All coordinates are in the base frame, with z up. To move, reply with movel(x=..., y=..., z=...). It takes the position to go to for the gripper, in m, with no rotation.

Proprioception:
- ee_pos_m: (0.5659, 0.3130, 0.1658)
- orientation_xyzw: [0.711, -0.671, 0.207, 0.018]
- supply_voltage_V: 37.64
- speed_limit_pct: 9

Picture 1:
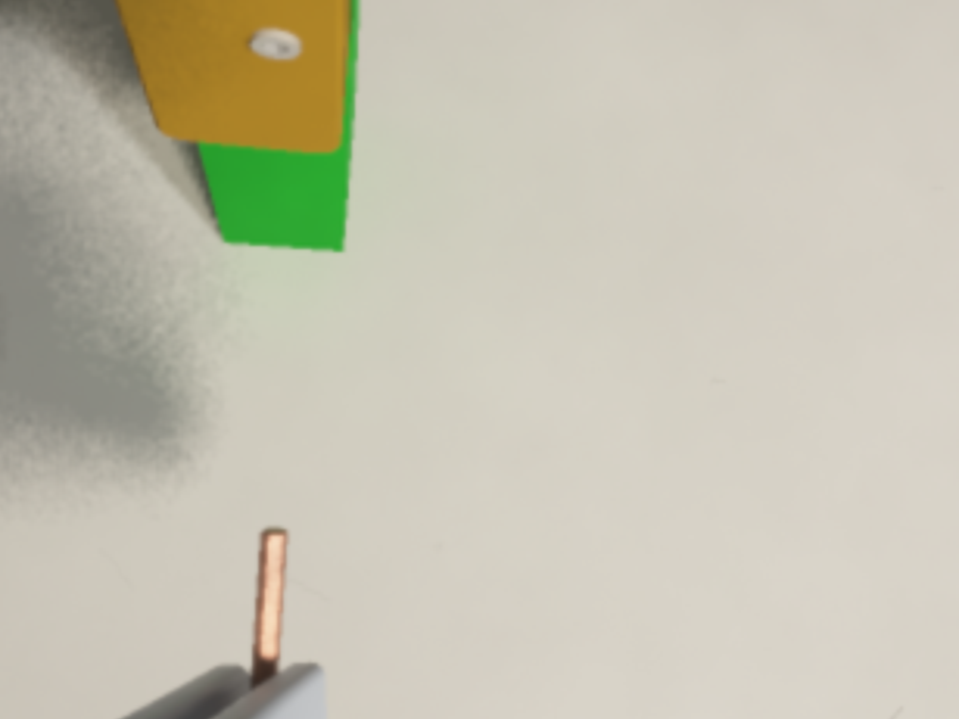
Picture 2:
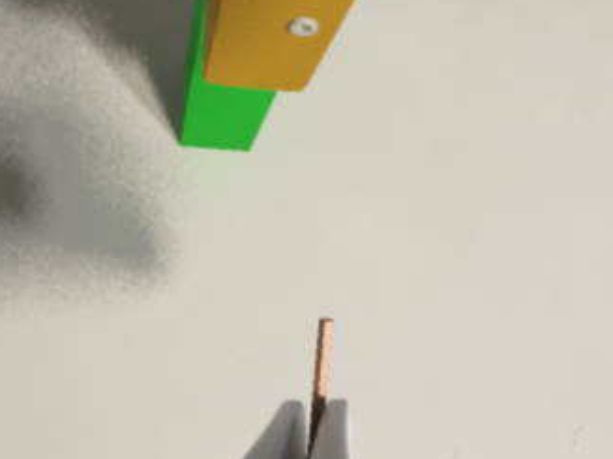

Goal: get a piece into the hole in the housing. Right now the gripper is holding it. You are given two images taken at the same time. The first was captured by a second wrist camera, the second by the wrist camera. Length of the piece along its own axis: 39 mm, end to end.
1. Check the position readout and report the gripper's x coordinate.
0.5659 m
